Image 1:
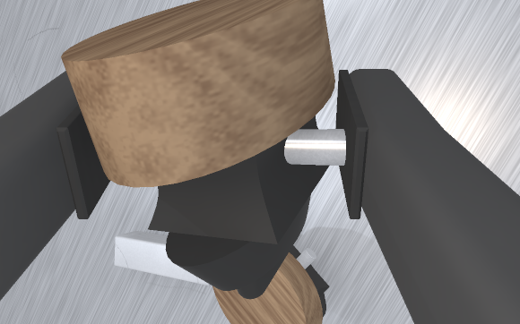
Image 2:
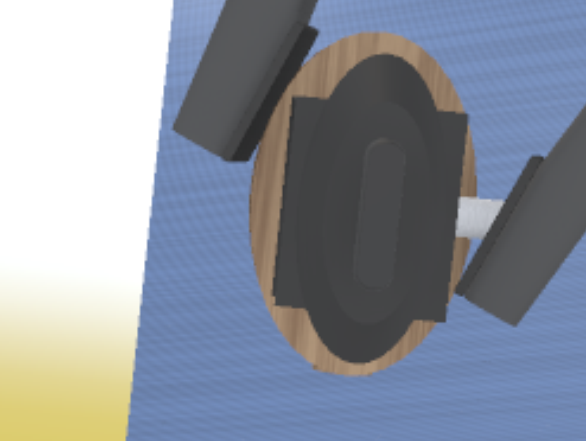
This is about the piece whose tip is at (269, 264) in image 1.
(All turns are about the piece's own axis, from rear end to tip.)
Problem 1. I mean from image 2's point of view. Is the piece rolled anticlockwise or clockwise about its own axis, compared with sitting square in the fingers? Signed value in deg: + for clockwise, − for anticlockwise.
-23.9
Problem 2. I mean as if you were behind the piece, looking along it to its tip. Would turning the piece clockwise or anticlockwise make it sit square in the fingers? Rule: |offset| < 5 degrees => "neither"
anticlockwise
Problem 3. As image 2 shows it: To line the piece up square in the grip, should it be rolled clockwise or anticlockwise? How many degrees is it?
23.9 degrees clockwise
